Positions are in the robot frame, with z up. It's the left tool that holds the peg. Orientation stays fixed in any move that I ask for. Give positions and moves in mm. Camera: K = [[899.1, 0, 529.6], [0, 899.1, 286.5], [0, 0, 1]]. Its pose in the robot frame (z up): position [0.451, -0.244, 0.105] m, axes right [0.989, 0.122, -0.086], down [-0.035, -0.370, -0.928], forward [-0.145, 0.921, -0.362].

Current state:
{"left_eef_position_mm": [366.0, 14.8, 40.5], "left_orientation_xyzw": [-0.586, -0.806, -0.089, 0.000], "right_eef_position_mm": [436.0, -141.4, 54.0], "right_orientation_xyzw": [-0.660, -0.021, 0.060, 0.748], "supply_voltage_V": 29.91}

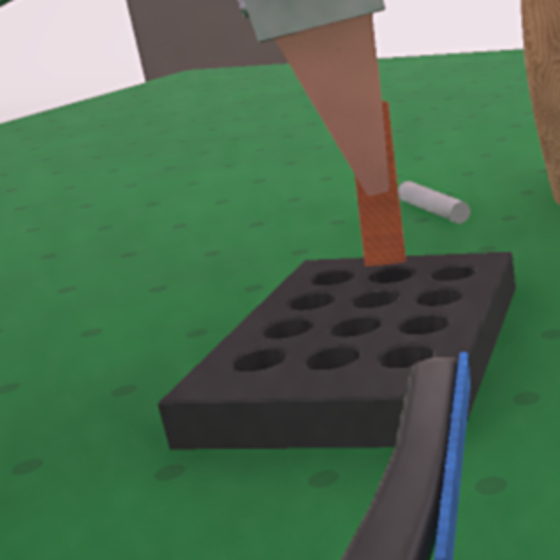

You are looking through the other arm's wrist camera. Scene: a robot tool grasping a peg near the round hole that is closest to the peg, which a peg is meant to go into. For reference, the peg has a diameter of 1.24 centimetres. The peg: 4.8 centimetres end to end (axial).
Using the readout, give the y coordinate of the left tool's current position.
14.8
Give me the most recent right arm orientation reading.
[-0.660, -0.021, 0.060, 0.748]
